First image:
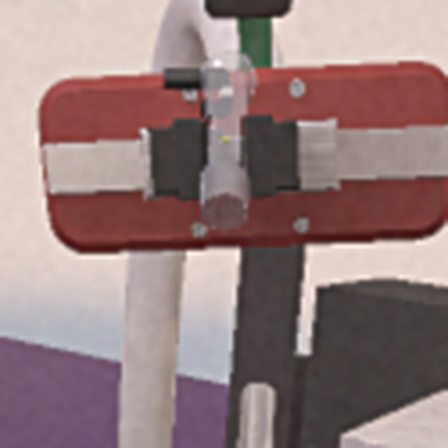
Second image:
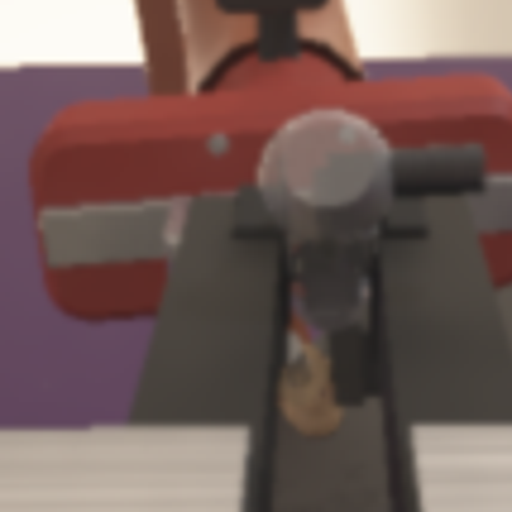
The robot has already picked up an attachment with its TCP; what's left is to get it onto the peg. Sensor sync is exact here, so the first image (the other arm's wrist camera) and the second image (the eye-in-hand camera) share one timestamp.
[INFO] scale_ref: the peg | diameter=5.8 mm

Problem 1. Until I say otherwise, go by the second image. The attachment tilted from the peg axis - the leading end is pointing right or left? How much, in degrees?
2° left
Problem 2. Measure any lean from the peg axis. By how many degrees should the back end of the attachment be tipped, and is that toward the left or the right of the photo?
2°, toward the left.
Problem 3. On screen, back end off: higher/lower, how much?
Higher, 3°
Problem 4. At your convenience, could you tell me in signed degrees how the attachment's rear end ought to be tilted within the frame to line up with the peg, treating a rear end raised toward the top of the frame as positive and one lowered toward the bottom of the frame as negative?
-3°
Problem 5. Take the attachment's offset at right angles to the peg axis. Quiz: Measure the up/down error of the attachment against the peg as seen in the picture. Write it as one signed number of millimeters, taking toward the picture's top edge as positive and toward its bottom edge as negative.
-1.4 mm
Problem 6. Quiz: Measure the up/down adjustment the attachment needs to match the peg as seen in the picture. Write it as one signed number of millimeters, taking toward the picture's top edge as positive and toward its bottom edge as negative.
+1.4 mm
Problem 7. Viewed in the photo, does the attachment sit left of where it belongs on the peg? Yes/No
No
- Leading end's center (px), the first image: x=224, y=212
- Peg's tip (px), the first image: x=258, y=393
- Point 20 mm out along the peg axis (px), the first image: x=263, y=319
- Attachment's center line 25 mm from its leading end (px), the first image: x=226, y=142
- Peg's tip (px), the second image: x=284, y=347
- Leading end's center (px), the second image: x=329, y=294
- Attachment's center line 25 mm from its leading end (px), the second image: x=328, y=245
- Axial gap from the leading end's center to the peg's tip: 55.9 mm
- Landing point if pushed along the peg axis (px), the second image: x=342, y=355
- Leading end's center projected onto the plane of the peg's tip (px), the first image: x=203, y=399
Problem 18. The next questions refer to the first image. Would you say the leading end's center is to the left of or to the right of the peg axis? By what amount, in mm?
10.0 mm left
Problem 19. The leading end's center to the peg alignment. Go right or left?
Right
